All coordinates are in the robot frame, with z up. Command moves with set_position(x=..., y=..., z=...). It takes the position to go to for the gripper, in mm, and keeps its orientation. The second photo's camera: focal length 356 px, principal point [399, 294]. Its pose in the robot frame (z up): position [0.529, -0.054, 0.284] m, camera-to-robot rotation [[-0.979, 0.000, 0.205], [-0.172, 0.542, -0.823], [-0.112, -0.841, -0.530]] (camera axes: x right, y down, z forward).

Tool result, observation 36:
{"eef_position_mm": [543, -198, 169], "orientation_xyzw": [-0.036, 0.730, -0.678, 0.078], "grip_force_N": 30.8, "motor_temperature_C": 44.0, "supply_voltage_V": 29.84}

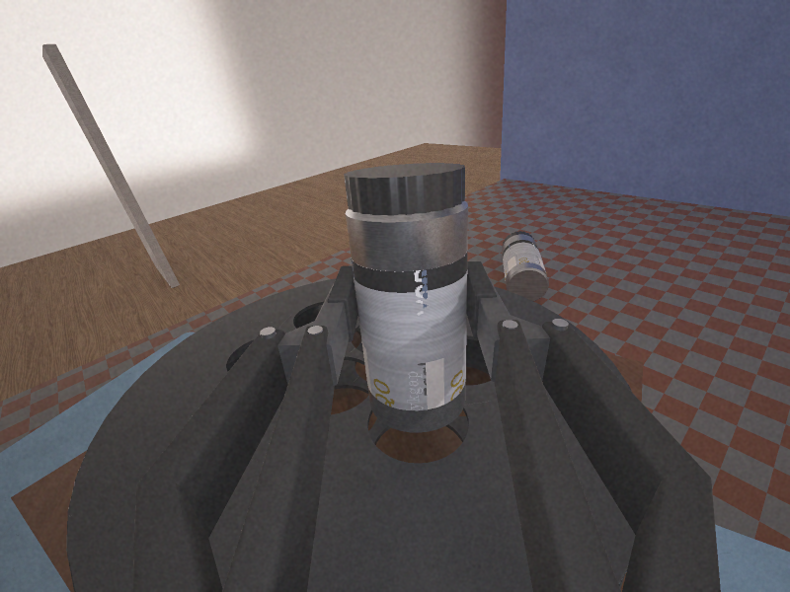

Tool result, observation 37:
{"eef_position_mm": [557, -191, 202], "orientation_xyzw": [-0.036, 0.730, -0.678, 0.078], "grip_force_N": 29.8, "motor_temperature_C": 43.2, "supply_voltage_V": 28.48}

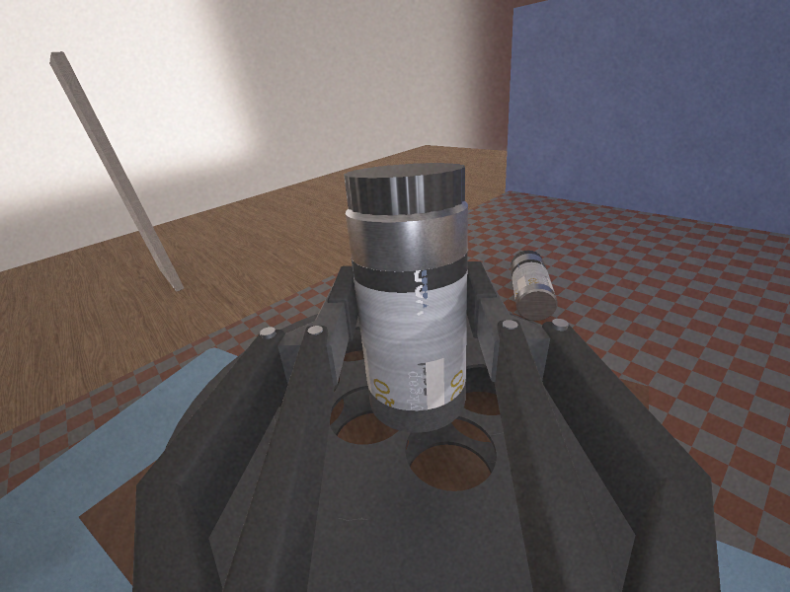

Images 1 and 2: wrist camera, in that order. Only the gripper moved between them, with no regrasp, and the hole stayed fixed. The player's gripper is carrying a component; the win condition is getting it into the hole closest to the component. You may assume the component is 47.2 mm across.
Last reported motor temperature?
43.2 C
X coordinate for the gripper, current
557 mm
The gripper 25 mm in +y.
set_position(x=557, y=-166, z=202)
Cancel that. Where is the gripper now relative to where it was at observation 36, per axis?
[14, 7, 33]
